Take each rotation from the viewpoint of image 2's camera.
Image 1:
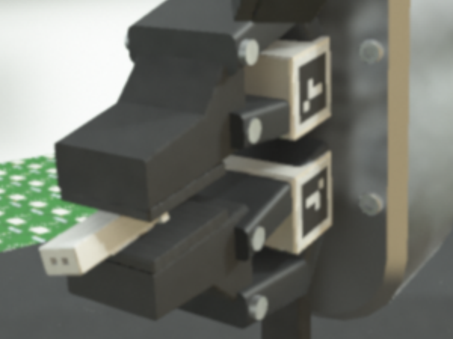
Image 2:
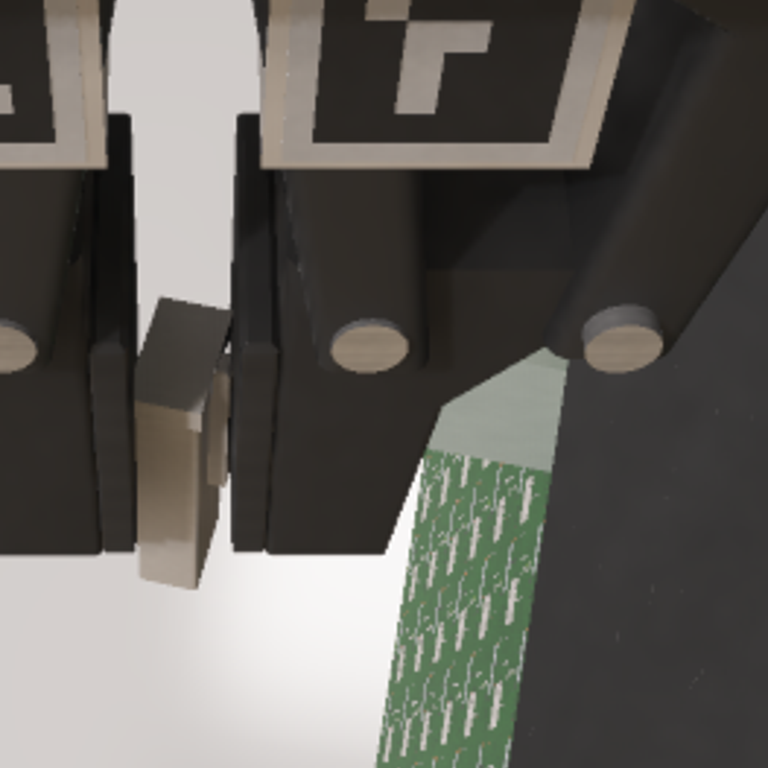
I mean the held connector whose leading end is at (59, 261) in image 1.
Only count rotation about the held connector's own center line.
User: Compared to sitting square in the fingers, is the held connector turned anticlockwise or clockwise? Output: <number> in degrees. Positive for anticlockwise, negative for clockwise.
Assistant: -14
